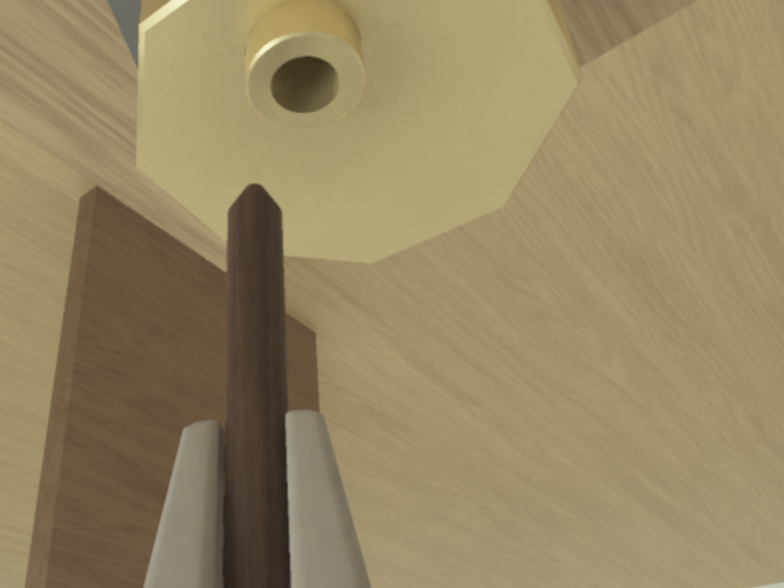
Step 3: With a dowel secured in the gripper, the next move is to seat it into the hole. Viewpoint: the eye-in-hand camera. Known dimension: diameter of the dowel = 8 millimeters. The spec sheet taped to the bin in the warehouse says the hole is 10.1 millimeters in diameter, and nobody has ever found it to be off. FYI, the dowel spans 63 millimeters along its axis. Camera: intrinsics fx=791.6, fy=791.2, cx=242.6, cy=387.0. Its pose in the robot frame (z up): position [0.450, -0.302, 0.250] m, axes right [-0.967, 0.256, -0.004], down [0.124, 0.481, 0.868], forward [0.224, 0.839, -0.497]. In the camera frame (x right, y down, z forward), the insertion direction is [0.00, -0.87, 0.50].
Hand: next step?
Move the dowel 7.8 mm right and 8.1 mm toward the camera. Then push it straight in.
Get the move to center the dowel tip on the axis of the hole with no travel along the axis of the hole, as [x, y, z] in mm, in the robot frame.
[-9.2, -6.4, 0.0]
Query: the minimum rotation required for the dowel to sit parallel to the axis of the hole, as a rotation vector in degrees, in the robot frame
[1, 0, 0]
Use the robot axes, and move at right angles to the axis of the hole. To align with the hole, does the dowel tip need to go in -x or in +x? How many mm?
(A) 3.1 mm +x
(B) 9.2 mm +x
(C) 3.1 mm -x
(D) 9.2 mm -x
D
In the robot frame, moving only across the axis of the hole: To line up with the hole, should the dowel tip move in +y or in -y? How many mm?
-y, 6.4 mm
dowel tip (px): (254, 190)
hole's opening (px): (305, 85)
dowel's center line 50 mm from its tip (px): (257, 514)
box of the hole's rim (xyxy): [270, 56, 339, 113]
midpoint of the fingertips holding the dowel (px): (254, 424)
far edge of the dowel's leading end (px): (255, 197)
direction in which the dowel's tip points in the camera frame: [0.00, -0.88, 0.48]
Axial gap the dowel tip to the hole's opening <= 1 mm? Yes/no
no
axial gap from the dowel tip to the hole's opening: 12.4 mm
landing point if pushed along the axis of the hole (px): (254, 131)
